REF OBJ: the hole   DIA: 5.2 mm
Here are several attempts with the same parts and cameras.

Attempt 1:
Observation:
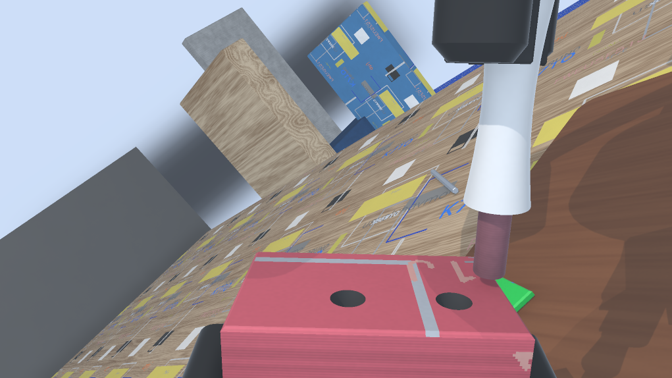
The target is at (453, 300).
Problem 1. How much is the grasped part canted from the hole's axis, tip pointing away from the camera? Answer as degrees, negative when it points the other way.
+4

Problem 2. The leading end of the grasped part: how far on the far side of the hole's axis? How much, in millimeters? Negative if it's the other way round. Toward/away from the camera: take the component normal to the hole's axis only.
+7
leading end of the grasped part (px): (488, 272)
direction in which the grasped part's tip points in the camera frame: [0.01, 0.95, 0.32]

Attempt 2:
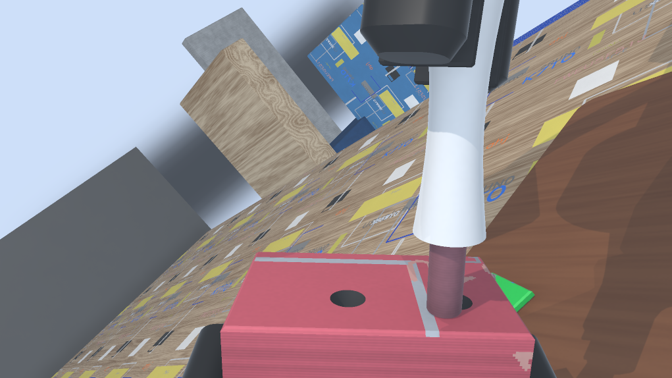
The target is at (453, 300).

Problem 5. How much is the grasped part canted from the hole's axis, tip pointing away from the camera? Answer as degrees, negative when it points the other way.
+2

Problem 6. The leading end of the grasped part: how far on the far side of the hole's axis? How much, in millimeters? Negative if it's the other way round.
-3
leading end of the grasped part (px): (443, 309)
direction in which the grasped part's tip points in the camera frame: [0.01, 0.96, 0.29]

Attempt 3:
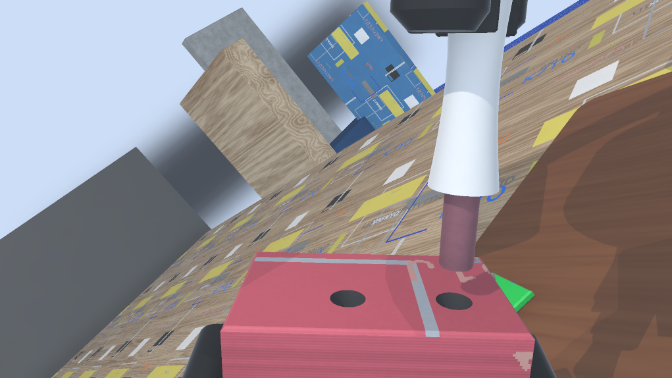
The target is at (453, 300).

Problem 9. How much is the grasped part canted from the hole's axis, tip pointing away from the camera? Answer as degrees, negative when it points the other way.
0

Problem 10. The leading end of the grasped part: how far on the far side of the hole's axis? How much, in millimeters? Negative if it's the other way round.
0
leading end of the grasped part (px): (455, 264)
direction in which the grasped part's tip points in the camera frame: [-0.02, 0.97, 0.26]

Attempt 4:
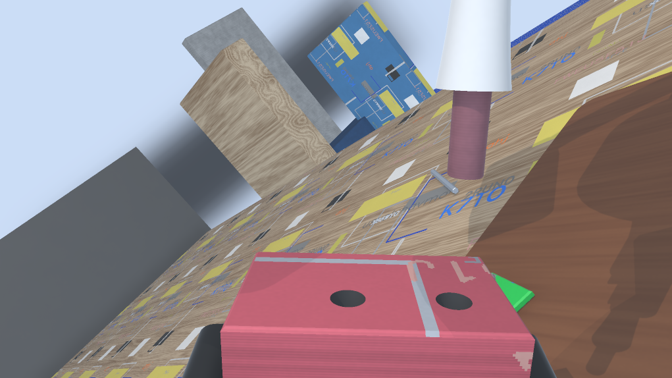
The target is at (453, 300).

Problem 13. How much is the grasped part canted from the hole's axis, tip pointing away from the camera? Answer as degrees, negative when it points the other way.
0

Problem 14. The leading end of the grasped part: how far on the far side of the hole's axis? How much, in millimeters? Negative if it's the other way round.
0
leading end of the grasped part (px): (465, 175)
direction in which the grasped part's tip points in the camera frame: [-0.02, 0.96, 0.26]

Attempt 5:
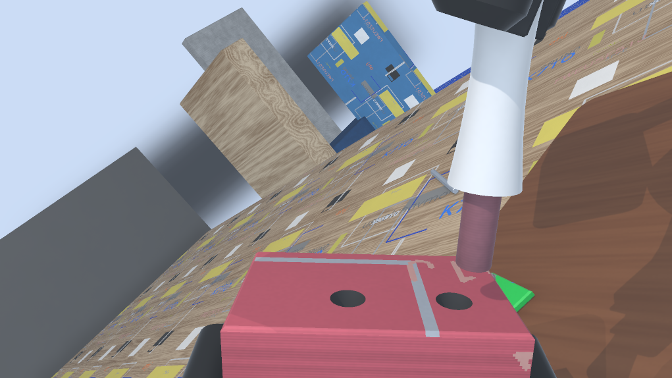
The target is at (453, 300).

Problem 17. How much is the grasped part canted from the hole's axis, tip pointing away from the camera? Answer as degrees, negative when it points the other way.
+1

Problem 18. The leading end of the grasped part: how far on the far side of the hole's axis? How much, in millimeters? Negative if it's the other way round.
-1
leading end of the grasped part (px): (473, 264)
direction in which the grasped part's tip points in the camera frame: [-0.04, 0.95, 0.30]

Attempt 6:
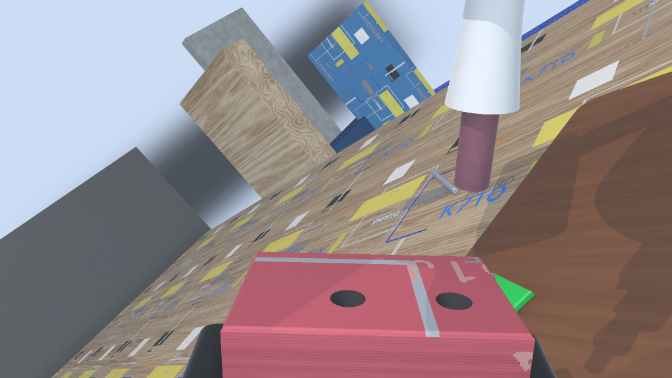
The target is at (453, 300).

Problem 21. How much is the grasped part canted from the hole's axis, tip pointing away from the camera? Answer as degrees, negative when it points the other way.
+8

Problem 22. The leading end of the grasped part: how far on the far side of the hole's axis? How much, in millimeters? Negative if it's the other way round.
+3
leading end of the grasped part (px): (471, 185)
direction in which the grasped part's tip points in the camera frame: [0.00, 0.91, 0.40]

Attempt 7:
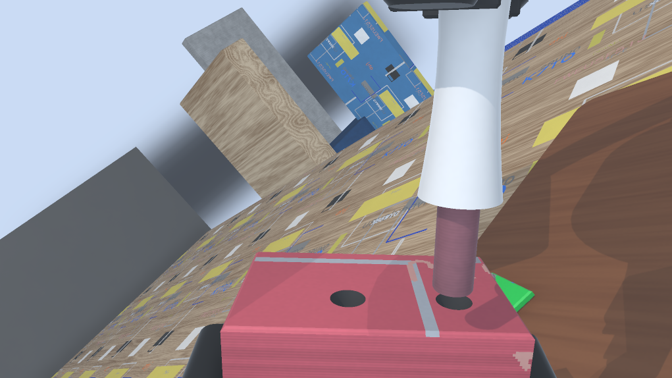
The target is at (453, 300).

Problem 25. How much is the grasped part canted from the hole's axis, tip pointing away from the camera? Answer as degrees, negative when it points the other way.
0

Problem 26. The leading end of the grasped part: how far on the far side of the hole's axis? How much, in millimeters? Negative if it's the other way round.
-11
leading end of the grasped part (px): (452, 288)
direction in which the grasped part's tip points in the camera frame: [0.00, 0.96, 0.27]

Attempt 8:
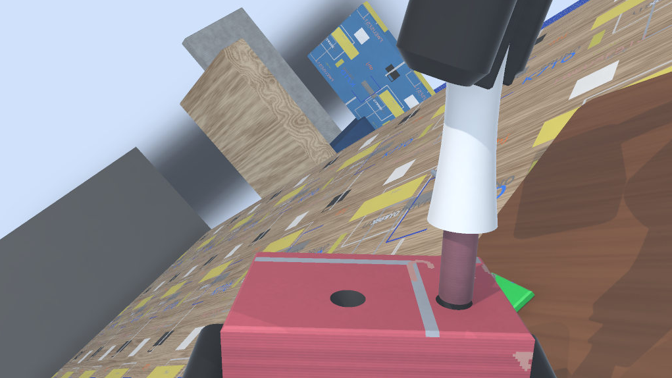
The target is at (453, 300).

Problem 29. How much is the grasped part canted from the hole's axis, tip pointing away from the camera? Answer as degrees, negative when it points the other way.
0

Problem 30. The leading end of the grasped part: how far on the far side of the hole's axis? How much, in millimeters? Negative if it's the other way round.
0
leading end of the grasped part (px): (455, 296)
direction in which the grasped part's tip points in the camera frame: [-0.01, 0.96, 0.26]
